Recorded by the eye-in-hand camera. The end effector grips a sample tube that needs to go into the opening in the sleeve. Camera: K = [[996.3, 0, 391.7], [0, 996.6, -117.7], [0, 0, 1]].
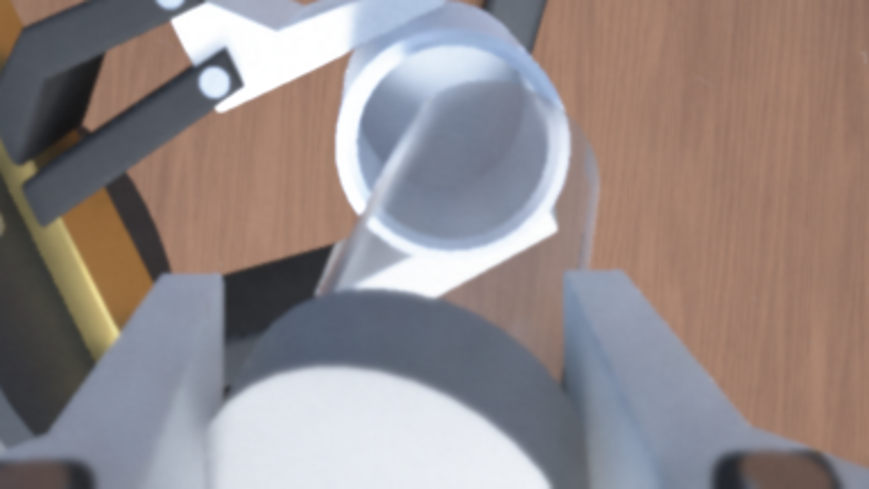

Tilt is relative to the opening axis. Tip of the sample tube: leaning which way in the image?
Right

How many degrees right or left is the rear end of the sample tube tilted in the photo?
20° left.

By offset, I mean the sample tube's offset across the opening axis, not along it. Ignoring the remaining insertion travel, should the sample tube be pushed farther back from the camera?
No.

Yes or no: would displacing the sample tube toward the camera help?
Yes

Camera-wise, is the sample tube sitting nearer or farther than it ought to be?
farther

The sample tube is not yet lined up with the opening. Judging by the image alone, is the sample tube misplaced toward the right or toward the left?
Toward the right

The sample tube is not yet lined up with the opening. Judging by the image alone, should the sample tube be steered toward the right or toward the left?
Toward the left

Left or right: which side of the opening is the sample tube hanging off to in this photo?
right

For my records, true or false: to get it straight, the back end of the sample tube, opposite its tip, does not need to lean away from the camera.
True

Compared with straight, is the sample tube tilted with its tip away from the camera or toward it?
It's tilted with its tip toward the camera.
